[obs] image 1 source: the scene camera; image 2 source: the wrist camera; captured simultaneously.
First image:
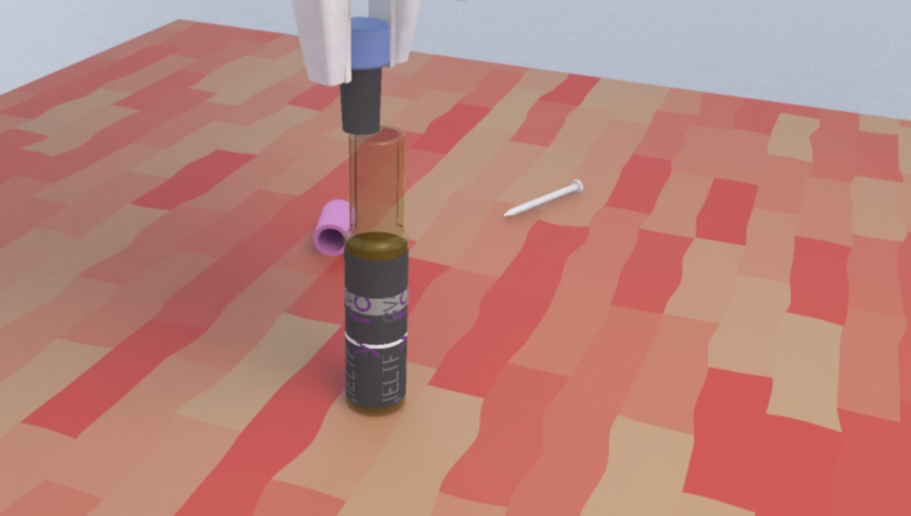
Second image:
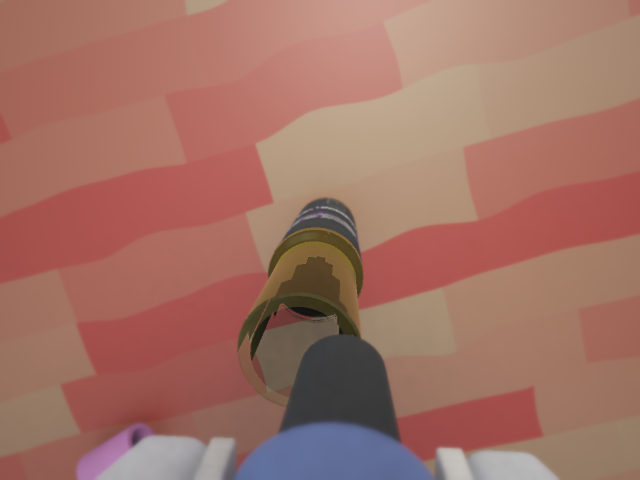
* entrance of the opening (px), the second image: (299, 353)
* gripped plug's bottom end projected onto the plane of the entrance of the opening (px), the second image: (342, 364)
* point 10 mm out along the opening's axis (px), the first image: (377, 104)

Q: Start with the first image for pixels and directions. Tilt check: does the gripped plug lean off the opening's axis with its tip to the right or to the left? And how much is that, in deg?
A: right, 1°

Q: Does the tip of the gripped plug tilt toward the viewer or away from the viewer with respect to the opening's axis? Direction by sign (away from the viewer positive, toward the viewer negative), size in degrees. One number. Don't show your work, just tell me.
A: -3

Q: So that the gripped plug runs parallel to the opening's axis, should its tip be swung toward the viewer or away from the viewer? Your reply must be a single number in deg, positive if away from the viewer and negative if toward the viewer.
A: 3
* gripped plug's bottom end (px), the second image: (342, 374)
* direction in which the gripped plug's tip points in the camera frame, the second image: [0.08, -0.24, 0.97]
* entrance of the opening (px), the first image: (376, 133)

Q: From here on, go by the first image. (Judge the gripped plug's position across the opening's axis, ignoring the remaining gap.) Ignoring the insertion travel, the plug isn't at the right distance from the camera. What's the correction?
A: Move it farther from the camera.

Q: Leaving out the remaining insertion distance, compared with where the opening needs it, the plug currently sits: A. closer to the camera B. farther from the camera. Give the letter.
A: A
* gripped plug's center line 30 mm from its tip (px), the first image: (359, 35)
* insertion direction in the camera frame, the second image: [0.05, -0.21, 0.98]
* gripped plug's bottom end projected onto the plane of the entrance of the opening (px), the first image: (361, 137)
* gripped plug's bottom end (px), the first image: (361, 129)
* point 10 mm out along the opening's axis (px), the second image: (291, 392)
